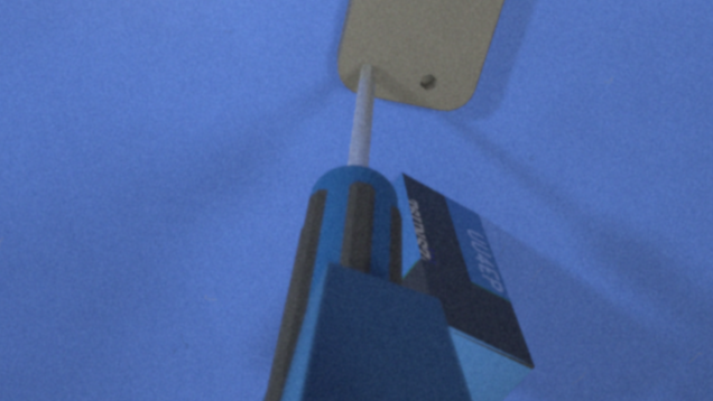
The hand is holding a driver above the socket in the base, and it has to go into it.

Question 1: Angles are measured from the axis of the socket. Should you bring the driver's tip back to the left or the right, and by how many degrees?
The left, 6°
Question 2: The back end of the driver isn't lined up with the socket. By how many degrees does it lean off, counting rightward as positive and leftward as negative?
-6°
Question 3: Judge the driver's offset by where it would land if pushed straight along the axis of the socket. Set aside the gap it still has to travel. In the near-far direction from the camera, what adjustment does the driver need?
Move it farther from the camera.
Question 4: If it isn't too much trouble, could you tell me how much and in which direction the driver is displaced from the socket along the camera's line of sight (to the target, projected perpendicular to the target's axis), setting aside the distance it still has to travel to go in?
8 mm toward the camera
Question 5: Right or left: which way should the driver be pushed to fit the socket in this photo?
It should be pushed to the right.
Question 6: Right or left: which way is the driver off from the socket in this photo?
It's off to the left.
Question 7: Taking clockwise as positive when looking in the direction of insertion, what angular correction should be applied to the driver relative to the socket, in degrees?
-9°
